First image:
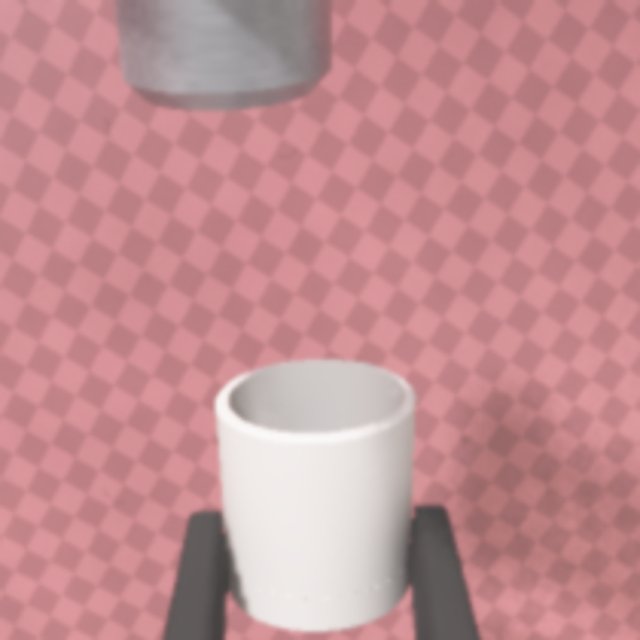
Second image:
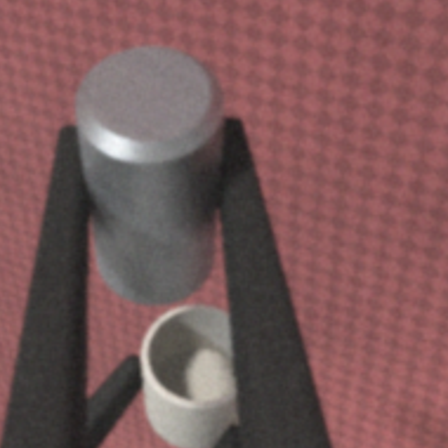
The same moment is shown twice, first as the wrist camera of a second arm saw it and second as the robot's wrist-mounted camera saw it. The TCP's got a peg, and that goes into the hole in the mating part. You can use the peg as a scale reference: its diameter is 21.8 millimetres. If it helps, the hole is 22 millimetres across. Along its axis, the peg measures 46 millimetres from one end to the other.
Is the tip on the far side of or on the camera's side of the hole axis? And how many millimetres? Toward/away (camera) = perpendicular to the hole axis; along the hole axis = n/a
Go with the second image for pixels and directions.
Far side, 2.9 mm
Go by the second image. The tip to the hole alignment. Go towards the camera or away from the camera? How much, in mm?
Towards, 2.9 mm
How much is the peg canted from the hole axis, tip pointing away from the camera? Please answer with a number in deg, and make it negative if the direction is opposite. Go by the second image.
0
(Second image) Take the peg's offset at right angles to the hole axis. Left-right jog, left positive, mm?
-8.5 mm
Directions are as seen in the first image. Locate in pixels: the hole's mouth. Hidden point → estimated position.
(315, 396)
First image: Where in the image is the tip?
(228, 92)
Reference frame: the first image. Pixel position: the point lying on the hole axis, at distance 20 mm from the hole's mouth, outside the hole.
(312, 227)
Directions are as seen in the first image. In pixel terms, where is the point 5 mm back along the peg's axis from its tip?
(225, 37)
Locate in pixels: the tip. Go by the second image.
(155, 259)
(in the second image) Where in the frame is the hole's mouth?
(198, 354)
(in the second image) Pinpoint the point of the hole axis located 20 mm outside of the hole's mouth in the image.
(200, 310)
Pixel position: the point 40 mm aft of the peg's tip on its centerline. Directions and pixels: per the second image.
(150, 121)
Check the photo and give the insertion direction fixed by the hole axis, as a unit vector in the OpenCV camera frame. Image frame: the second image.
[0.07, 0.49, 0.87]
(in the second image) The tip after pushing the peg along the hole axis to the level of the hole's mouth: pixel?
(159, 341)
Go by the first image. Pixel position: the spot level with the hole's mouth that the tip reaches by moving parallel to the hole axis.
(245, 408)
